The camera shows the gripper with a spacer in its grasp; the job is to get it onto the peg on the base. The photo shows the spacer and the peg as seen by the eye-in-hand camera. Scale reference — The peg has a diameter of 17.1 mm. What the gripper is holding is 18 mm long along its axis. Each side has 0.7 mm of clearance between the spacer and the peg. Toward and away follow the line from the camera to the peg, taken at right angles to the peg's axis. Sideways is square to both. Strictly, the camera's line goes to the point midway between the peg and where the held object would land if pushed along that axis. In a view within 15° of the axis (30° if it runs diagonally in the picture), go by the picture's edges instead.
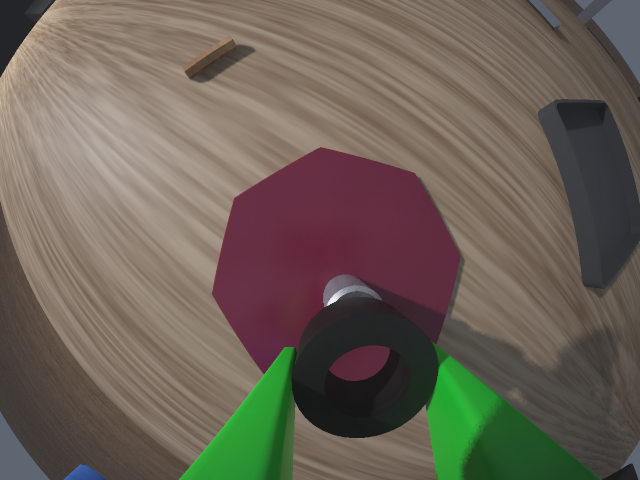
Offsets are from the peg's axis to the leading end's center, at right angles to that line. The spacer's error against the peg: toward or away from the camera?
Away
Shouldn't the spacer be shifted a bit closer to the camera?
Yes
